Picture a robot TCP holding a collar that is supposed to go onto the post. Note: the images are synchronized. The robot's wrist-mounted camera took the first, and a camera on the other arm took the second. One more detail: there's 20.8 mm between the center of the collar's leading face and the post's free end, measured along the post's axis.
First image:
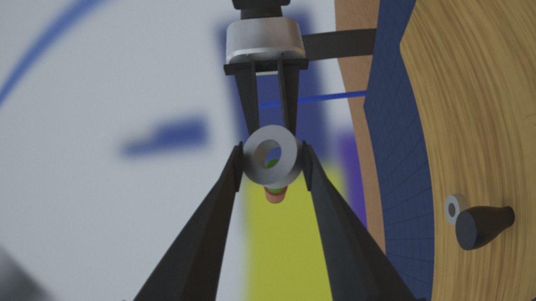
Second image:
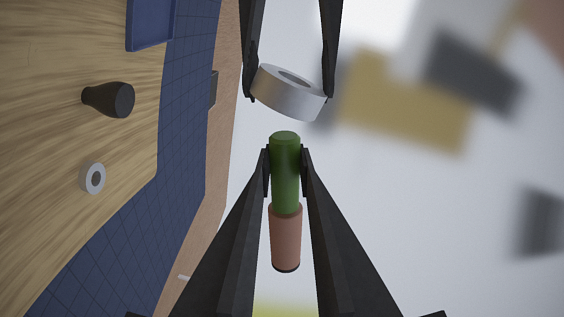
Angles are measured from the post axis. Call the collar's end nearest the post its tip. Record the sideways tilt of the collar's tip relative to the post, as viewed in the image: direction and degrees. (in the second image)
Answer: Left, 26°
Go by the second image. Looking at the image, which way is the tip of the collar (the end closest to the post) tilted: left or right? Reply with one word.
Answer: left
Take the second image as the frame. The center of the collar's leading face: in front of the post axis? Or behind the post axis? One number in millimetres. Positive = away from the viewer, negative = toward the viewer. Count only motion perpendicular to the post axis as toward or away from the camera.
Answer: -2
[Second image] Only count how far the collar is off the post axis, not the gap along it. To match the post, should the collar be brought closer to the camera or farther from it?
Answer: Farther
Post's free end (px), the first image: (276, 170)
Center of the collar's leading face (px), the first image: (277, 160)
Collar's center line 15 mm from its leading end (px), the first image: (267, 154)
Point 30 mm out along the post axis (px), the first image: (276, 158)
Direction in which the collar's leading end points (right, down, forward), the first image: [0.46, 0.31, 0.83]
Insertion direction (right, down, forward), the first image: [0.03, 0.34, 0.94]
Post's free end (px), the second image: (284, 135)
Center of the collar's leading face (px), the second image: (282, 102)
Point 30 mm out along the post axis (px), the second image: (283, 86)
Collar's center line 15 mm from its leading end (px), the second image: (294, 79)
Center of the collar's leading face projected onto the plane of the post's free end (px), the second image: (283, 136)
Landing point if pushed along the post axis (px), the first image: (276, 167)
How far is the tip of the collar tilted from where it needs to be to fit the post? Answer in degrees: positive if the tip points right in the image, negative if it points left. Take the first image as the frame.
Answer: +26°
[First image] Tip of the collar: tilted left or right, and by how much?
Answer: Right by 26°
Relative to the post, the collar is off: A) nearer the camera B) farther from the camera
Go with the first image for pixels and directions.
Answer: B
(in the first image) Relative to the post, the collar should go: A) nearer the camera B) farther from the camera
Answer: A
